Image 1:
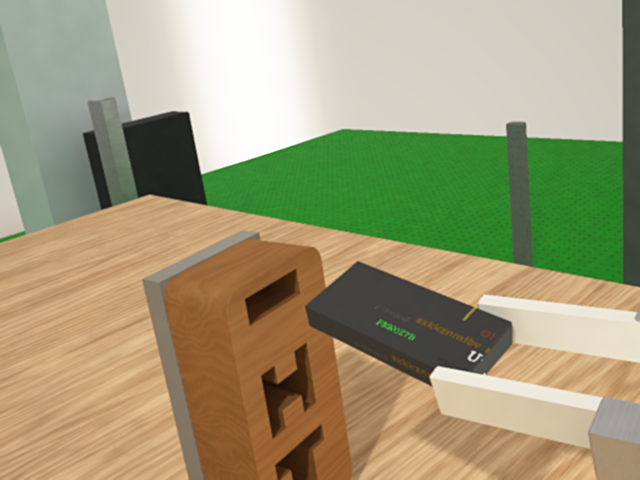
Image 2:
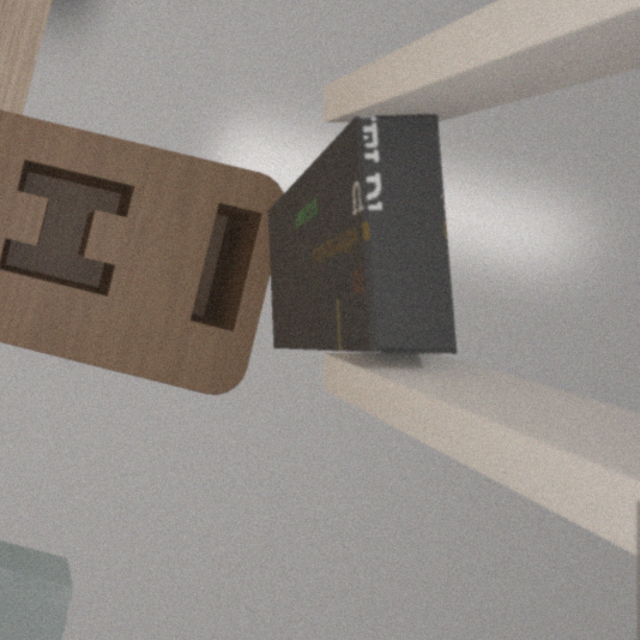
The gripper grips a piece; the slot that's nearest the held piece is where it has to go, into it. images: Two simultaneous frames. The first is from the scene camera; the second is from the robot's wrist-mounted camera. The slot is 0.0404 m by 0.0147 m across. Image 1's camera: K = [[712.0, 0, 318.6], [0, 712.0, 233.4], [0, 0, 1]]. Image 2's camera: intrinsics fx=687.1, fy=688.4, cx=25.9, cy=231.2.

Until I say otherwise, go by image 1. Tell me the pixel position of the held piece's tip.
[332, 292]

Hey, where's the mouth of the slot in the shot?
[273, 296]

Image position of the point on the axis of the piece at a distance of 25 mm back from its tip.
[374, 310]

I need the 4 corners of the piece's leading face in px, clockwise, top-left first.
[305, 305], [355, 262], [358, 279], [309, 323]

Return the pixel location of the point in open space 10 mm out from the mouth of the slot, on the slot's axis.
[288, 299]

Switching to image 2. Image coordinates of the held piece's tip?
[293, 278]

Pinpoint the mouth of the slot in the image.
[226, 267]

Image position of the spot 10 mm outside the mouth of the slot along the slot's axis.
[234, 268]

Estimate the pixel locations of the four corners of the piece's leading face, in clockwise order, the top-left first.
[270, 213], [310, 213], [317, 346], [275, 345]

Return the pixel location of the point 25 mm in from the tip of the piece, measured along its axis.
[315, 269]

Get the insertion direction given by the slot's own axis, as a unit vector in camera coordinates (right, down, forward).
[0.03, 0.01, 1.00]

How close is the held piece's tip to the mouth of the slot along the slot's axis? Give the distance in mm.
39 mm

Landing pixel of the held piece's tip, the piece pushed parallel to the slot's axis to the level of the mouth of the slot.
[251, 271]

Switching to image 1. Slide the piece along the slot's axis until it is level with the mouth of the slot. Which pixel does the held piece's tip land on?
[270, 281]

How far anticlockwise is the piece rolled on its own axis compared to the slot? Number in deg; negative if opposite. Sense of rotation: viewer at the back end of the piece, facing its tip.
+14

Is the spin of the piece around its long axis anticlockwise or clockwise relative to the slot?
anticlockwise

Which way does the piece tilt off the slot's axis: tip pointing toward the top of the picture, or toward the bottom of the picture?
up

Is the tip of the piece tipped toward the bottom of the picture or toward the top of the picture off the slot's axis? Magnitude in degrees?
12° up

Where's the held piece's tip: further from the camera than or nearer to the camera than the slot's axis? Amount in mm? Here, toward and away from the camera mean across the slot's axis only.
5 mm nearer

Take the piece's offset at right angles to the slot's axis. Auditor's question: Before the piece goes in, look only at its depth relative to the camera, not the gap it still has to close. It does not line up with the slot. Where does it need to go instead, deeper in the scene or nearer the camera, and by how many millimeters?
Deeper in the scene, 5 mm

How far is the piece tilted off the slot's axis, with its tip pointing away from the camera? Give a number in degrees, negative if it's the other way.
+1

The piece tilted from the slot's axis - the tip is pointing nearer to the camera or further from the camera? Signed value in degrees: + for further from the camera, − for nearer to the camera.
+1
